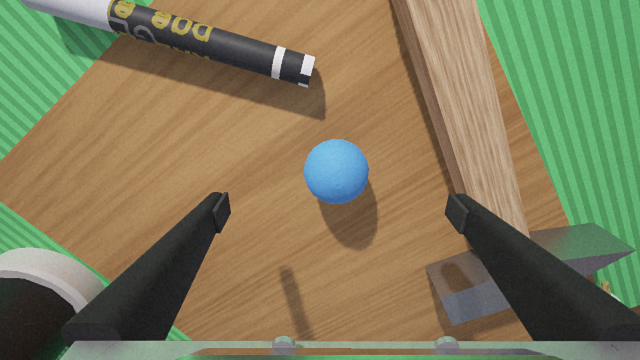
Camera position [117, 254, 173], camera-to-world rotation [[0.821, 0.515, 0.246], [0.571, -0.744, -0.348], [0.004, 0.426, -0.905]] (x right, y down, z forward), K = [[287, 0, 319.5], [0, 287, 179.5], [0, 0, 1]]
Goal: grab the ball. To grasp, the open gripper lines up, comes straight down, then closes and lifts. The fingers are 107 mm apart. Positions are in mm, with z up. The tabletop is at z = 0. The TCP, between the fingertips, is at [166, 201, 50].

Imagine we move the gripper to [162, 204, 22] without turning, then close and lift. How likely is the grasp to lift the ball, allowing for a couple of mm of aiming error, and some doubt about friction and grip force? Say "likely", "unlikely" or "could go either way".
likely
